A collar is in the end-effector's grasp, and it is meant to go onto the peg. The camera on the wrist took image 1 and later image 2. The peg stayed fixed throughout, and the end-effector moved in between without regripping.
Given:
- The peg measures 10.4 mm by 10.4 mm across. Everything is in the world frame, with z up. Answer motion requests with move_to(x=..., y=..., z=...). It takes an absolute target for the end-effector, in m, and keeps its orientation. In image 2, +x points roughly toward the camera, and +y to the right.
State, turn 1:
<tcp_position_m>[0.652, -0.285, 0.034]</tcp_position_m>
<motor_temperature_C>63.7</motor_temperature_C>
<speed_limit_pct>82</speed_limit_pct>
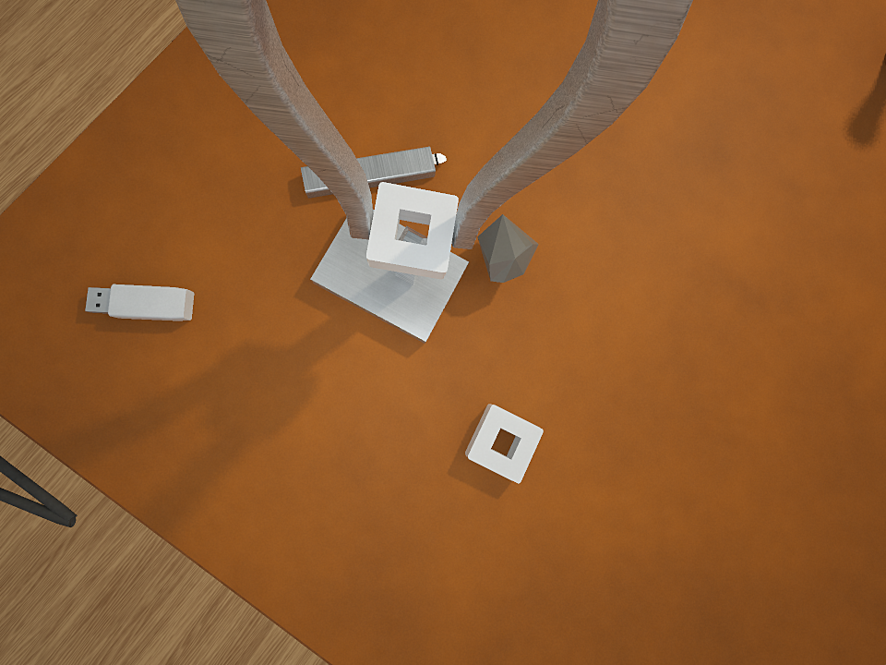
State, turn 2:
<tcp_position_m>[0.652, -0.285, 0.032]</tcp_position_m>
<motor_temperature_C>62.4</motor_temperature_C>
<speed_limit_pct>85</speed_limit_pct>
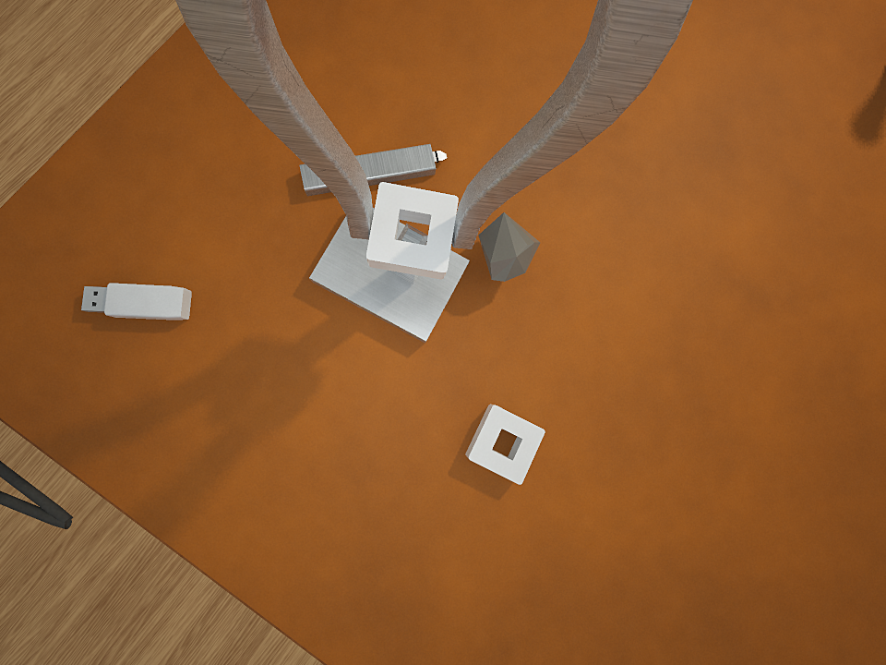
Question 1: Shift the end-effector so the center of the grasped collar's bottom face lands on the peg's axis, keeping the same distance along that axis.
move_to(x=0.652, y=-0.285, z=0.032)
